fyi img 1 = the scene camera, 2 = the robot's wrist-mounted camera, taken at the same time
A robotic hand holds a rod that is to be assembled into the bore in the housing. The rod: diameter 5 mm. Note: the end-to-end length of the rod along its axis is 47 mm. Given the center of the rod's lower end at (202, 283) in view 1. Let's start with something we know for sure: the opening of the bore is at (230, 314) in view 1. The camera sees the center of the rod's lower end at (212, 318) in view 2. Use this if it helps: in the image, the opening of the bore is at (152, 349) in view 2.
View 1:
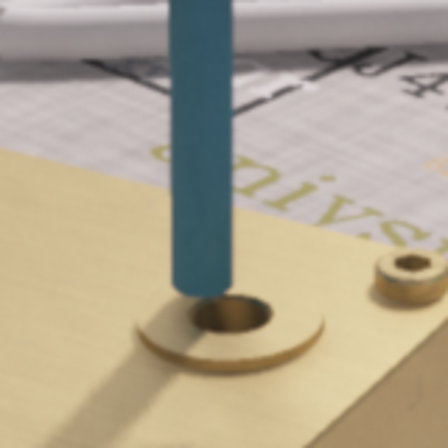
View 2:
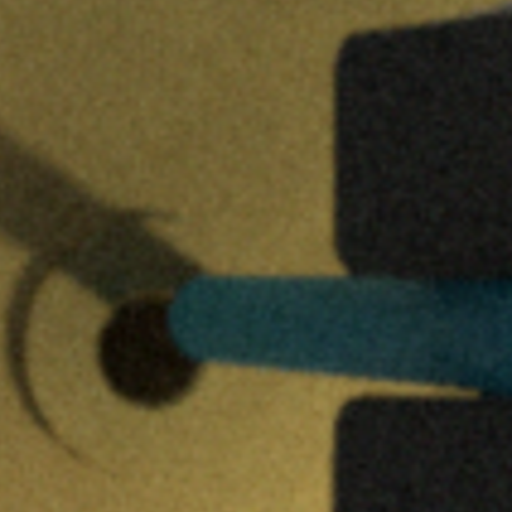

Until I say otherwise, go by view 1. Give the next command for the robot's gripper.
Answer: Move the rod 2.2 mm right and 2.6 mm towards the camera. Then push it straight in.
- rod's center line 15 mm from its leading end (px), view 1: (201, 113)
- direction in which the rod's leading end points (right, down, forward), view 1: [-0.09, 0.88, 0.46]
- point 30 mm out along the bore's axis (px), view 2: (385, 353)
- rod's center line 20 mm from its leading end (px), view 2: (370, 328)
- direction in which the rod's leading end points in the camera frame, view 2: [-0.14, -0.03, 0.99]
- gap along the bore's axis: 1.4 mm
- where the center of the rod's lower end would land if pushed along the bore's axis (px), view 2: (202, 318)
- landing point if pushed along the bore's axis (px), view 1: (203, 299)
